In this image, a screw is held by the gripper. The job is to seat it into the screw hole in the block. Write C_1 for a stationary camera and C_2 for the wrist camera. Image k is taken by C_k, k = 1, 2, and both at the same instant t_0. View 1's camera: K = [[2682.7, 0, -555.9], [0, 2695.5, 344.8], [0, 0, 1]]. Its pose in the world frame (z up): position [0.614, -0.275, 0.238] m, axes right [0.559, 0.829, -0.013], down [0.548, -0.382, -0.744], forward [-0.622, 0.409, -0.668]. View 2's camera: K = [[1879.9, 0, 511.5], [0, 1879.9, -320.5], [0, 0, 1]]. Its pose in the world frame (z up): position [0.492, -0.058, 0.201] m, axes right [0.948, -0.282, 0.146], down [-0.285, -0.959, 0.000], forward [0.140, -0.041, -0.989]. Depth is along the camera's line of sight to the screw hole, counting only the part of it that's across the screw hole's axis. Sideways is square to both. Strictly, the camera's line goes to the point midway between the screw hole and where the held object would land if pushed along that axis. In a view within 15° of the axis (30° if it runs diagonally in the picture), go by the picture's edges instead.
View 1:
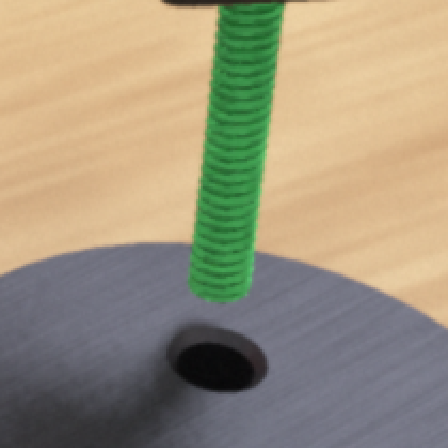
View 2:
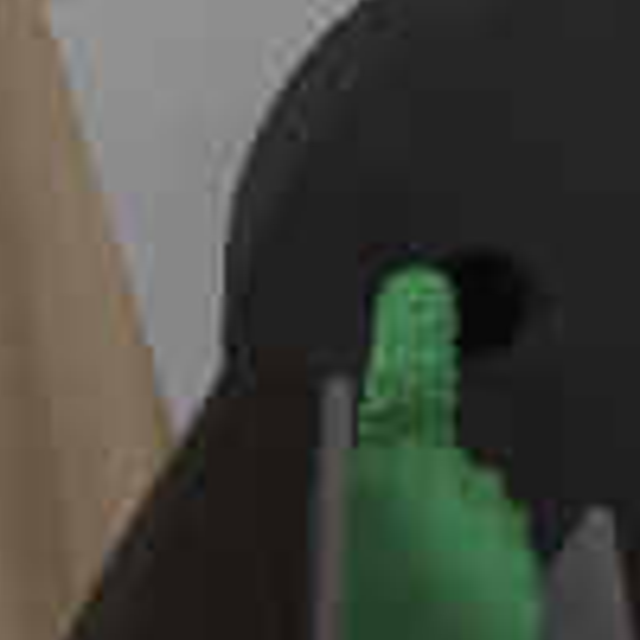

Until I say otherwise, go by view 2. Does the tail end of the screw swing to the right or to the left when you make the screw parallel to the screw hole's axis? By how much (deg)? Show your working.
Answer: Leading end at (418, 307)
30 mm back along its center line: (404, 499)
If it were straight, that would be at (471, 486)
The difference has a component of 68.0 px to the left
At about 18.34 px/mm, that's 68.0 / 18.34 = 3.7 mm
Its tail end leans asin(3.7 / 30) = 7° that way, so its leading end points to the right
So: right, 7°
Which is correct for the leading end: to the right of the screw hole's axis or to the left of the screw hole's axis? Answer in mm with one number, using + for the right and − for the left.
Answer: -4.1
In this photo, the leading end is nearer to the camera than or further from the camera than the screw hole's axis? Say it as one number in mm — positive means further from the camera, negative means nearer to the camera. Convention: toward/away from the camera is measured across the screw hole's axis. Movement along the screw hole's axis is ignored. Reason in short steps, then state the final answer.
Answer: View 2: leading end at (418, 307), screw hole at (479, 311)
View 1: leading end at (218, 287), screw hole at (217, 359)
Let g be the gap along the axis, d the offset away from view 2's camera, and s the offset to the right in view 2
s ≈ -4.1 mm
In view 2 it looks -1.9 mm out along the axis: 0.34 g + 0.94 d + 0.04 s = -1.9
In view 1 it looks 6.8 mm out along the axis: 0.76 g - 0.54 d - 0.36 s = 6.8
Solving: g = 4.5 mm, d = -3.5 mm
So: -3.5
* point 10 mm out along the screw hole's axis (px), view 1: (236, 280)
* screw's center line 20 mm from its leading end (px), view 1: (239, 108)
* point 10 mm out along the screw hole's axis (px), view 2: (498, 359)
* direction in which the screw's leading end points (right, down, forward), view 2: [-0.02, -0.02, 1.00]
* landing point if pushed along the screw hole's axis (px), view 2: (412, 287)
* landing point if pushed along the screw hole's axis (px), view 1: (210, 322)
